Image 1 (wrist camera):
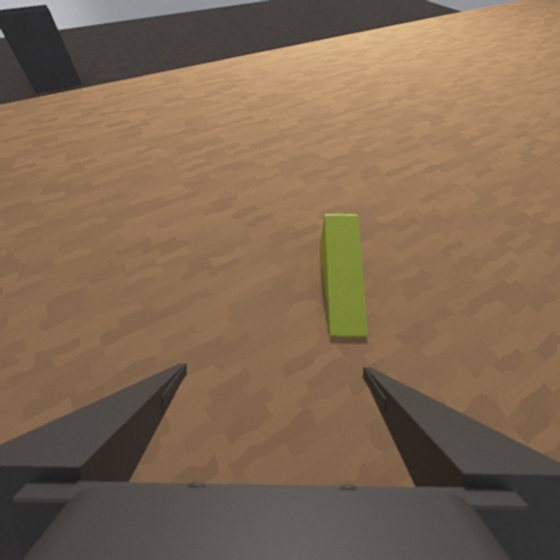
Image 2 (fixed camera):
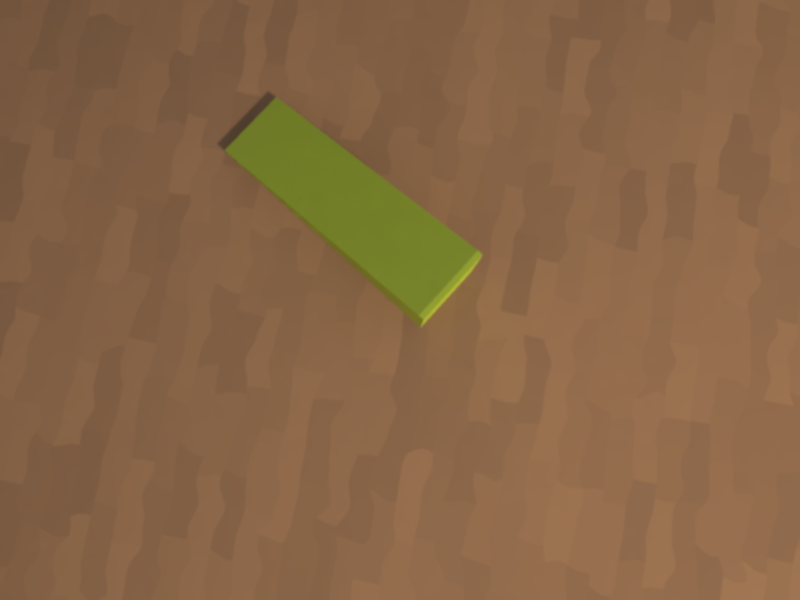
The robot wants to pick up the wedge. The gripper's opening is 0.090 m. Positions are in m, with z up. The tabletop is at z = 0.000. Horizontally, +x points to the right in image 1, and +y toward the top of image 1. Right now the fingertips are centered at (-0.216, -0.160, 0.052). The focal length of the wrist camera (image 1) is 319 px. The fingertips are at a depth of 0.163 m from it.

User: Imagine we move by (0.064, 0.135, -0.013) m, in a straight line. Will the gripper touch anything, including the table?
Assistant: No.

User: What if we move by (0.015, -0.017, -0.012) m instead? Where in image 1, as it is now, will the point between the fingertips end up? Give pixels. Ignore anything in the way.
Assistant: (303, 412)

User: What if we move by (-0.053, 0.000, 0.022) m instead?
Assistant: (159, 351)

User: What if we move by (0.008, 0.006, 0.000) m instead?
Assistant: (290, 359)

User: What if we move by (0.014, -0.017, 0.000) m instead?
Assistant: (303, 405)
